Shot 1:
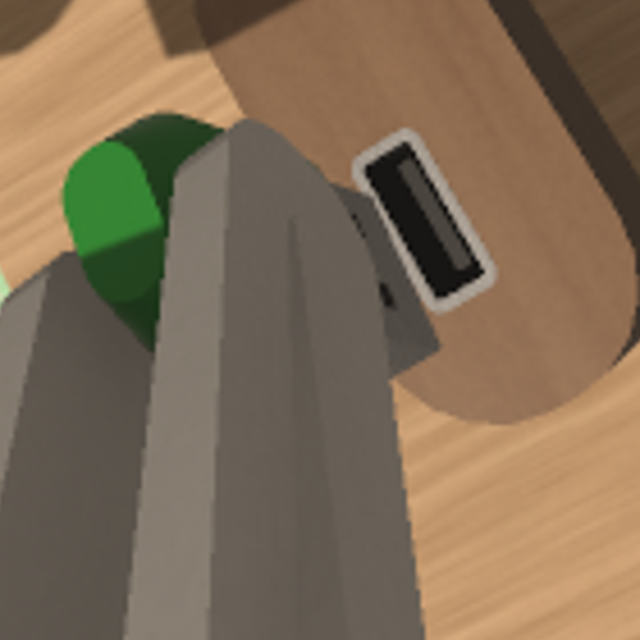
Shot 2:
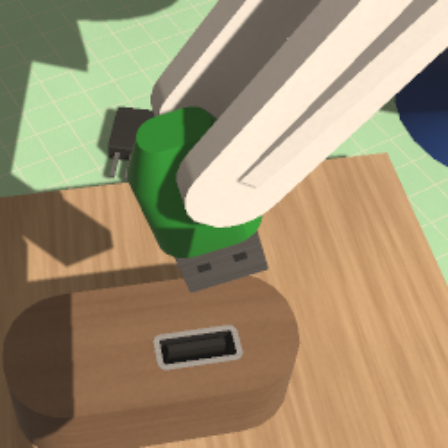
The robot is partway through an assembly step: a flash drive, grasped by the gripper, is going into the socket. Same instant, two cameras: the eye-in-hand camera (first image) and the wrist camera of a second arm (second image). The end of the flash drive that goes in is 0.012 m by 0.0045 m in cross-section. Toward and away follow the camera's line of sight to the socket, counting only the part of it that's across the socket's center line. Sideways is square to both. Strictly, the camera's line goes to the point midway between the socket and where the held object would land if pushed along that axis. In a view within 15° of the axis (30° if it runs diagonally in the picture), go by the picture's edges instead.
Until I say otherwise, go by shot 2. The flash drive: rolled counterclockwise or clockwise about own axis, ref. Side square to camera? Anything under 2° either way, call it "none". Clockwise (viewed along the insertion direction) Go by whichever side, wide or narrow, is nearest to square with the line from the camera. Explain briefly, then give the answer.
Across its leading end, its midline runs from (187, 281) to (265, 257)
Square to the camera, that would run from (188, 284) to (264, 255)
So it's rolled about 4° clockwise
Final answer: clockwise
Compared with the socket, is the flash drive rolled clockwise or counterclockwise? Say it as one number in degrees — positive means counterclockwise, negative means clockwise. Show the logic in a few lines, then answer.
Across its leading end, its midline runs from (187, 281) to (265, 257)
Matched to the socket, that would run from (187, 281) to (265, 258)
So it's rolled about 1° counterclockwise
Final answer: 1
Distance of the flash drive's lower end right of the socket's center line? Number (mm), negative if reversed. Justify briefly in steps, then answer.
Leading end at (226, 269), socket at (198, 347)
Gap along the axis ≈ 19.6 mm
Pushed straight in, it lands at (217, 337)
Its miss has a component of 17.8 px right
Scale that way ≈ 6.05 px/mm
Offset = 17.8 / 6.05 = 2.9 mm
Final answer: 2.9
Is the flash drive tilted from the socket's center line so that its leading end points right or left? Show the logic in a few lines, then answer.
Leading end at (226, 269)
30 mm back along its center line: (178, 141)
If it were straight, that would be at (245, 125)
The difference has a component of 65.1 px left
At about 8.39 px/mm, that's 65.1 / 8.39 = 7.8 mm
Its back end leans asin(7.8 / 30) = 15° that way, so its leading end points right
Final answer: right
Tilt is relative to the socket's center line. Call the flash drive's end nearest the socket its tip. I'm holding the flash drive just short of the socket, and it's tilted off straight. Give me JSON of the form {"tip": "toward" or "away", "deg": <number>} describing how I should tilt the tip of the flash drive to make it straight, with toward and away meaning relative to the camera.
{"tip": "toward", "deg": 6}
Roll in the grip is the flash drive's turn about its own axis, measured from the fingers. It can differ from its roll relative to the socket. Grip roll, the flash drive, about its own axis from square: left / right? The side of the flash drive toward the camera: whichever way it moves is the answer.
left
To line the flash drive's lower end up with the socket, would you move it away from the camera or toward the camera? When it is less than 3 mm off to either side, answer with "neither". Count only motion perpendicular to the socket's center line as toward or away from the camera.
neither
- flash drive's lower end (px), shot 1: (381, 285)
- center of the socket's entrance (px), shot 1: (422, 220)
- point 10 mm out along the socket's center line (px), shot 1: (384, 233)
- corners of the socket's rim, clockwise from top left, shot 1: (360, 168), (407, 139), (486, 274), (437, 302)
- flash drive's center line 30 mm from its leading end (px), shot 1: (137, 226)
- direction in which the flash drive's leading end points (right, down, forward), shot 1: [0.53, 0.29, 0.79]
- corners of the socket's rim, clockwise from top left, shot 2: (159, 340), (231, 329), (237, 354), (163, 365)
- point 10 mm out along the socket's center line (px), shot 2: (201, 314)
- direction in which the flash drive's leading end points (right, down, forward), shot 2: [0.24, 0.54, 0.81]
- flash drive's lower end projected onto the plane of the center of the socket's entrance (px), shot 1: (457, 251)
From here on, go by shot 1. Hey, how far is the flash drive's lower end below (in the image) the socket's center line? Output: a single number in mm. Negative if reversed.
3.3
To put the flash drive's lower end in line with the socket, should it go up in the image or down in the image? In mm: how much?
up, 3.3 mm
